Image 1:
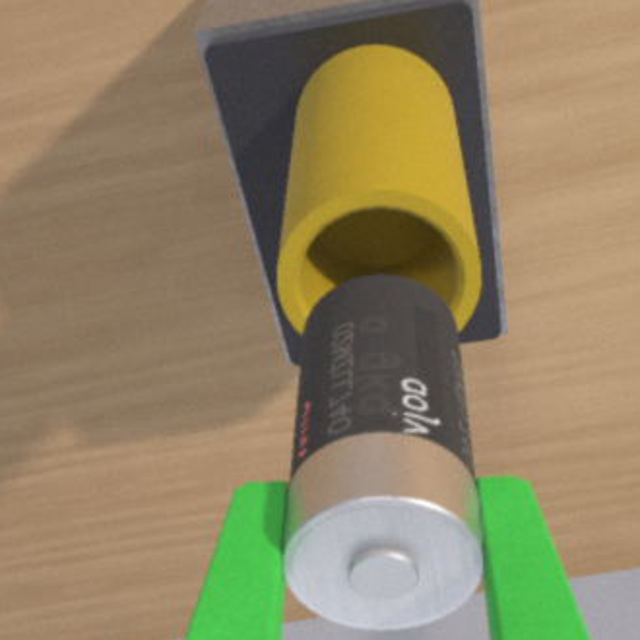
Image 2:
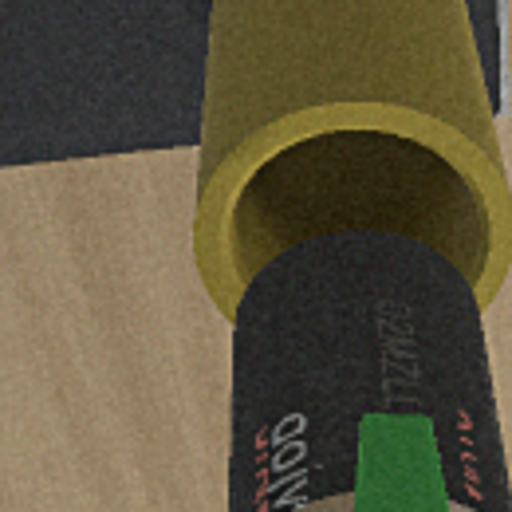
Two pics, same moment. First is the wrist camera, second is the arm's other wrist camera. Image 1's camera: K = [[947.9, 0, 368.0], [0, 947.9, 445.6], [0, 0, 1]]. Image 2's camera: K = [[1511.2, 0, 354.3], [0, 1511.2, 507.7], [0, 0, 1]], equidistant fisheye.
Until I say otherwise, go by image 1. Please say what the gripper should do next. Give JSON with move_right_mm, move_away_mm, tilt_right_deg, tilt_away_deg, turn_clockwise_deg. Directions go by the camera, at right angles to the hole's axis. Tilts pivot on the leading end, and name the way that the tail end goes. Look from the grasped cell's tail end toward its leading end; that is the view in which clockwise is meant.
{"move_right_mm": 0.0, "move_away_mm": -0.4, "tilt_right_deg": 0, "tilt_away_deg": 0, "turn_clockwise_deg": 0}
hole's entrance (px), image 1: (379, 283)
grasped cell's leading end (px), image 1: (380, 340)
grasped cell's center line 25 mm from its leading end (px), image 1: (381, 440)
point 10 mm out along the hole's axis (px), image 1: (380, 315)
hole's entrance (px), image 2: (355, 243)
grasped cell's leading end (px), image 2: (357, 331)
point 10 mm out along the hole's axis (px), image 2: (359, 294)
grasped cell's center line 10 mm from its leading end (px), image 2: (361, 392)
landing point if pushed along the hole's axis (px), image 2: (351, 242)
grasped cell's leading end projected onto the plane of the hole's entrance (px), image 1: (379, 285)
